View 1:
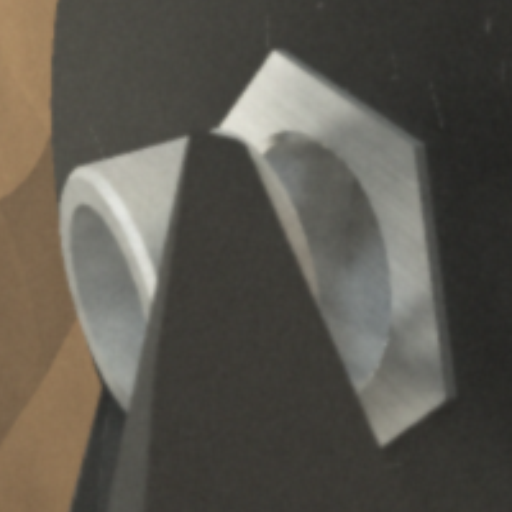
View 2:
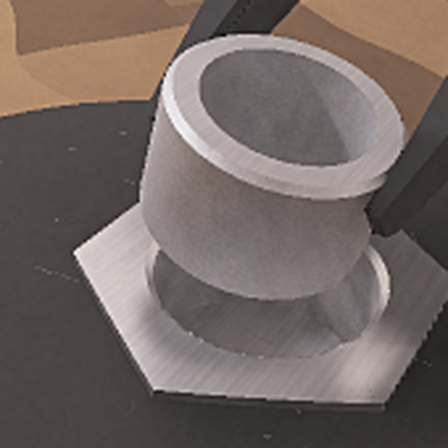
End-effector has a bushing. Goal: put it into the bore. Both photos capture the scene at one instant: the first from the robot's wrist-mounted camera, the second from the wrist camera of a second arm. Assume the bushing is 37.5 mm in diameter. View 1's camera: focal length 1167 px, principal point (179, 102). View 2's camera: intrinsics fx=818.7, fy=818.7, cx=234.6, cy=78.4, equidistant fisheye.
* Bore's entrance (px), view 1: (300, 266)
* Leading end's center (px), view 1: (249, 253)
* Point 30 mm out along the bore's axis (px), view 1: (125, 300)
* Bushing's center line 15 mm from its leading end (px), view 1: (156, 284)
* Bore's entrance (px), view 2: (268, 270)
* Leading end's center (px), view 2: (253, 209)
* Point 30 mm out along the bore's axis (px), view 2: (290, 115)
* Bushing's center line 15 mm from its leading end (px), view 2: (277, 140)
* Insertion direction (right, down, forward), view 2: [-0.09, 0.89, 0.46]
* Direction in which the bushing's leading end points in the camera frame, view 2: [-0.23, 0.79, 0.56]
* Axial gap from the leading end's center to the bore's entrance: 10.5 mm
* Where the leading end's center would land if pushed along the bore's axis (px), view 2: (247, 258)
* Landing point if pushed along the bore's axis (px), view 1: (308, 243)

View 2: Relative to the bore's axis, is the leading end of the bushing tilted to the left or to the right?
Left

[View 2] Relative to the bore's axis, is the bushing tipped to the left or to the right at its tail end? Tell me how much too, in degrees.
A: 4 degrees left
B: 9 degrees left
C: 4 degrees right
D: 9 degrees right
D

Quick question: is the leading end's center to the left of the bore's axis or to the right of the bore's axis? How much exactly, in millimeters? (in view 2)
3.8 mm left

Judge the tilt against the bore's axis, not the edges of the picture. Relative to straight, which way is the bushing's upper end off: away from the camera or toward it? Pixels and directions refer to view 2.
Its upper end is off toward the camera.

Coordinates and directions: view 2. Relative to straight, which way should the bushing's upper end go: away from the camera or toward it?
Its upper end should go away from the camera.

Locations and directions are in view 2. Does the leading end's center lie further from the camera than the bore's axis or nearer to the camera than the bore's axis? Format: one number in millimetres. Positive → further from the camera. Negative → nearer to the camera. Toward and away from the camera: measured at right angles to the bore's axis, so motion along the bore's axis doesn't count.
2.3
